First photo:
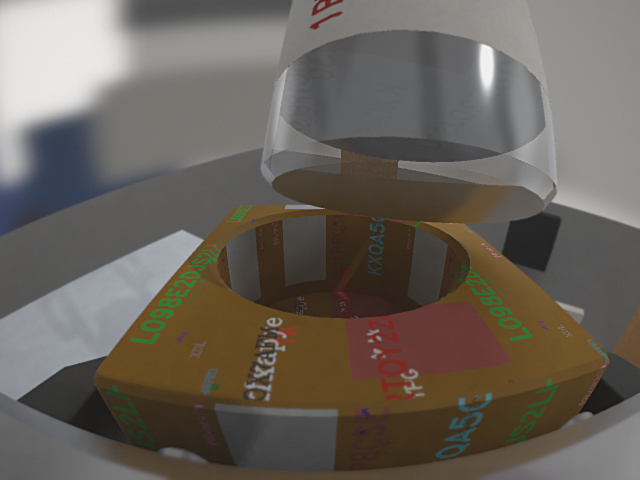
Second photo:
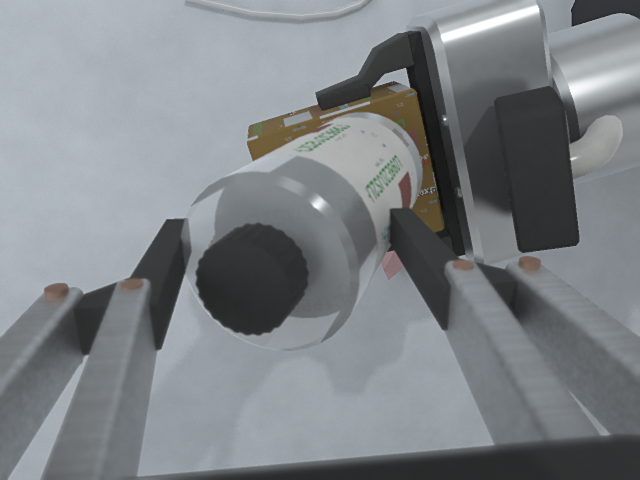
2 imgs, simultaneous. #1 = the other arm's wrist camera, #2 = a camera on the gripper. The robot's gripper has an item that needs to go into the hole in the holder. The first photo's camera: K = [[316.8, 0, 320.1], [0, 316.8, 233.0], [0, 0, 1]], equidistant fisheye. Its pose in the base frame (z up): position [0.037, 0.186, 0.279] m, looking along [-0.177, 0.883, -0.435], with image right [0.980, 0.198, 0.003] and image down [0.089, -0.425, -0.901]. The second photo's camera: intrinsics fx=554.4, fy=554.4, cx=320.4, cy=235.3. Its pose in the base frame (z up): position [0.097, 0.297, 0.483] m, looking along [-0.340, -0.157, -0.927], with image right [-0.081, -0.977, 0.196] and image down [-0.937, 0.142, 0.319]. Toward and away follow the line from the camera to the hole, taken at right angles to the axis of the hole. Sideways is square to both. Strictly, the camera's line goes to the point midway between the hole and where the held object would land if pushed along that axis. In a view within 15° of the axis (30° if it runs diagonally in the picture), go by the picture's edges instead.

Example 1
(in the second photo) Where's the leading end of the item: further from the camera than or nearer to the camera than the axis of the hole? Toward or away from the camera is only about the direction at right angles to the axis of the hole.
nearer

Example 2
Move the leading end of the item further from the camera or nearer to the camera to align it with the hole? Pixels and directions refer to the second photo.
further

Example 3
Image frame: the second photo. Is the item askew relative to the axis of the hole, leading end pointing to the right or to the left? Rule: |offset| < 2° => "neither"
right

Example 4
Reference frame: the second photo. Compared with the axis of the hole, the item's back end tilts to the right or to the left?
left
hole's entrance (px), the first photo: [339, 243]
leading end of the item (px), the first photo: [407, 203]
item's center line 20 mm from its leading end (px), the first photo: [412, 100]
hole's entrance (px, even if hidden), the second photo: [340, 195]
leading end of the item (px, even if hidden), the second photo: [363, 171]
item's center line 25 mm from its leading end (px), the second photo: [347, 187]
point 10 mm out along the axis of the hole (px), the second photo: [343, 201]
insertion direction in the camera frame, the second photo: [-0.10, -0.35, 0.93]
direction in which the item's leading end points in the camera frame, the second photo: [0.32, -0.34, 0.89]
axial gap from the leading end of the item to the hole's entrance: 12 mm
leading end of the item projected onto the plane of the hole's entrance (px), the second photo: [359, 165]
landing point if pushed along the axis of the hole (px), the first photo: [401, 265]
